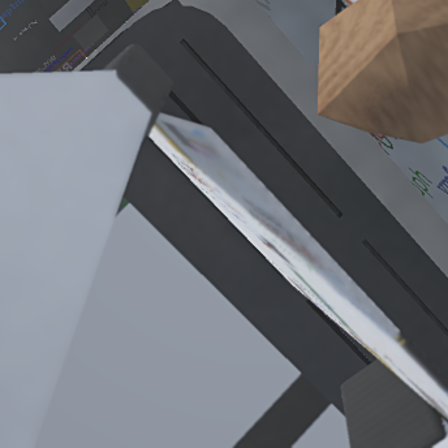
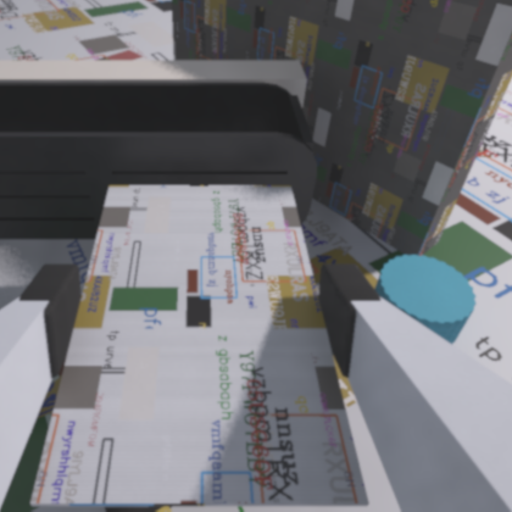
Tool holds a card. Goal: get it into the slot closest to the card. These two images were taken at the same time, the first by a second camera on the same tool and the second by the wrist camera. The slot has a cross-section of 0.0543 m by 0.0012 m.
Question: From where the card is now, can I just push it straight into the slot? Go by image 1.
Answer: Yes. It's lined up and straight, so push it straight in.
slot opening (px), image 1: (203, 192)
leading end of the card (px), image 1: (210, 196)
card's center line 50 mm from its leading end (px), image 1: (283, 251)
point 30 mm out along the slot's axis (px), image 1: (237, 216)
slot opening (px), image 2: (199, 172)
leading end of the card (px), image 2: (200, 186)
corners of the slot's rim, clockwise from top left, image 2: (115, 171), (284, 171), (283, 174), (115, 174)
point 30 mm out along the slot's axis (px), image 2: (199, 238)
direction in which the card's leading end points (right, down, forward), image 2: [0.00, -0.65, 0.76]
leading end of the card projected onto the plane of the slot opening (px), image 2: (200, 172)
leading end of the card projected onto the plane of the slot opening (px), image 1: (203, 191)
